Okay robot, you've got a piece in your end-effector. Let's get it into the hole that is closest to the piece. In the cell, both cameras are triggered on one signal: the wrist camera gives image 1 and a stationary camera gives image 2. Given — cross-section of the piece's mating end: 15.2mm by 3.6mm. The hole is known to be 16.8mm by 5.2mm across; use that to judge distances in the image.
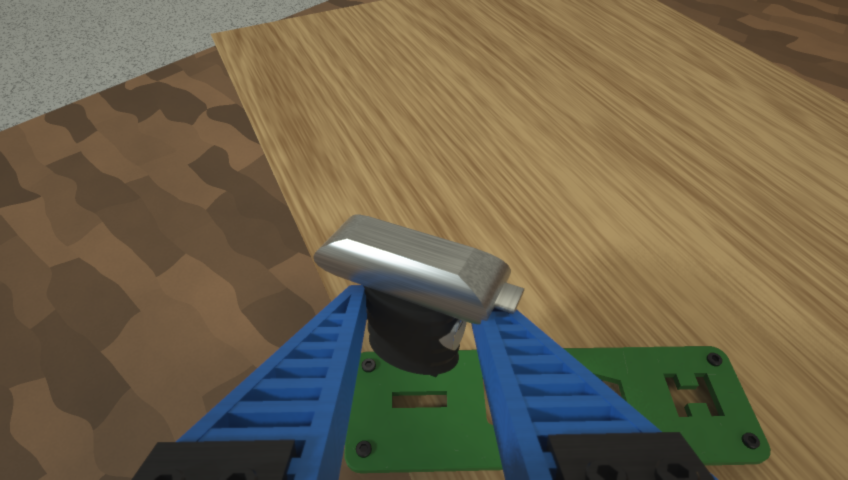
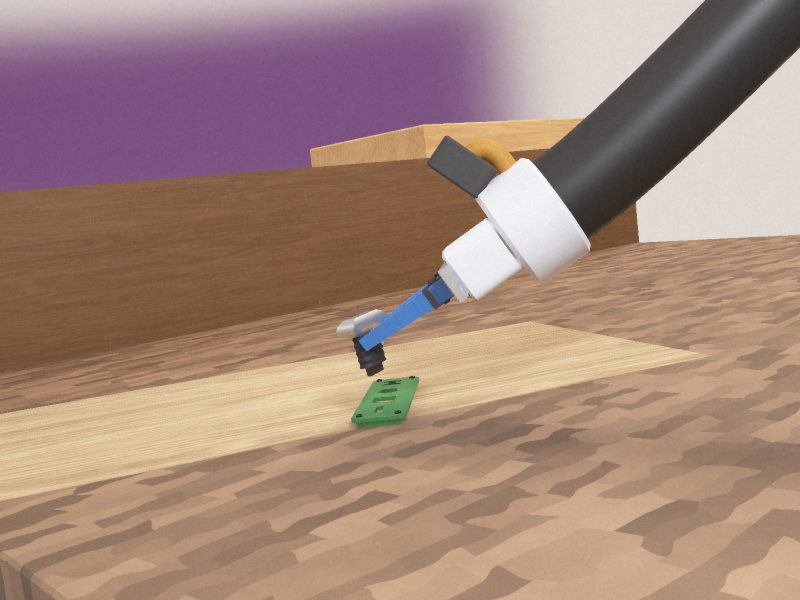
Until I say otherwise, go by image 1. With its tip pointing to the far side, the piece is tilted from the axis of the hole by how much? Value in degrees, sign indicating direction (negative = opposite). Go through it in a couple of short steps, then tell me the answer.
If it were straight, the piece would be seen about 28° from end-on
It's seen about 36° from end-on
Its rear end leans 36 - 28 = 8° to the far side, so its tip points to the near side
So: -8
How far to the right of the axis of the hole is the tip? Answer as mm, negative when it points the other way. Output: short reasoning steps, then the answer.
Tip at [413, 362], hole at [419, 399]
Gap along the axis ≈ 25.2 mm
Pushed straight in, it lands at [414, 403]
Its miss has a component of 5.3 px left
Scale that way ≈ 3.31 px/mm
Offset = 5.3 / 3.31 = 1.6 mm
So: -1.6
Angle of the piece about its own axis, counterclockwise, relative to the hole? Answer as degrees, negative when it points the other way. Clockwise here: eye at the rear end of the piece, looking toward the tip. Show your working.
Across its tip, its midline runs from [389, 352] to [438, 372]
Matched to the hole, that would run from [386, 363] to [441, 362]
So it's rolled about 27° clockwise
So: -27
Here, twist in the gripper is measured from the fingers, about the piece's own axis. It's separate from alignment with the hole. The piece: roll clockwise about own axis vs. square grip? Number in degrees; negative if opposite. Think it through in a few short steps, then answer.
Across its tip, its midline runs from [389, 352] to [438, 372]
Square in the fingers, that would run from [386, 363] to [440, 361]
So it's rolled about 27° clockwise
So: 27
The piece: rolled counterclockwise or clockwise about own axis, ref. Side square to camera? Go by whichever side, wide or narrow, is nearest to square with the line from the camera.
Clockwise
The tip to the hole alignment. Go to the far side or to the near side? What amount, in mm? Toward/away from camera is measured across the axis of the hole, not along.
Far side, 1.1 mm
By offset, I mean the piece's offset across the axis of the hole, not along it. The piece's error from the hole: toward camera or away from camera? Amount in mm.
Toward camera, 1.1 mm.
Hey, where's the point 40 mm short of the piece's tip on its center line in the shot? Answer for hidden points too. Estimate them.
[410, 247]
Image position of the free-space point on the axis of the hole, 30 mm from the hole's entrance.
[419, 349]
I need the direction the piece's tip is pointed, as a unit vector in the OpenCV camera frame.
[0.00, 0.76, 0.65]
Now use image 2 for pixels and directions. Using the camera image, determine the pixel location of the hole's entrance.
[379, 409]
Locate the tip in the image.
[375, 373]
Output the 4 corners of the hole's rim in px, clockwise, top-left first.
[376, 406], [384, 405], [381, 411], [373, 412]
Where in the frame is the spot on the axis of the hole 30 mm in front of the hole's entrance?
[373, 365]
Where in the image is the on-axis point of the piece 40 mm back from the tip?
[360, 316]
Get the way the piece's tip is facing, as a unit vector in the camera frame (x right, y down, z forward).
[0.26, 0.96, 0.10]
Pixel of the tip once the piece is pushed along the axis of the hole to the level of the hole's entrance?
[380, 409]
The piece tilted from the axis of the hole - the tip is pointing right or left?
Right
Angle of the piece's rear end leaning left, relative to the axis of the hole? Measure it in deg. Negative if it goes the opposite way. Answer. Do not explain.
8
